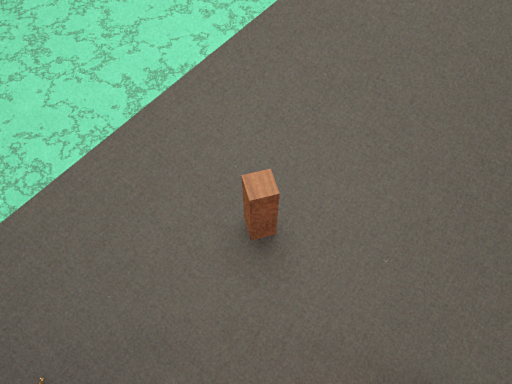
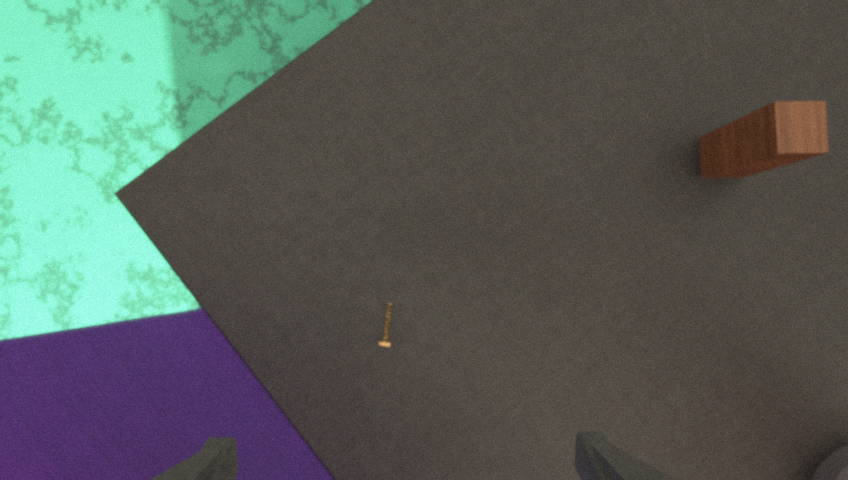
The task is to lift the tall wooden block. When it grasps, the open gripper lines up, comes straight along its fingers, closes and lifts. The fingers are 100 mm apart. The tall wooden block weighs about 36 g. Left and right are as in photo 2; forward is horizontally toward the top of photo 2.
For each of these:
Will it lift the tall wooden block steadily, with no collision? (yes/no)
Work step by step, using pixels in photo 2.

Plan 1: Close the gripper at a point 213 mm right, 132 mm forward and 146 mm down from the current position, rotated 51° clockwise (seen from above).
Open fingertips: [727, 65] and [842, 202]
Their height above the table: 57 mm
Way in: clear.
The fingers overlap it by 25 mm from their tips.
Width at the pads: 38 mm
Once gripped, the pads press on it head-on.
Weight: about 36 g
Center of mass: [756, 143]
The pads can hold that.
Answer: yes
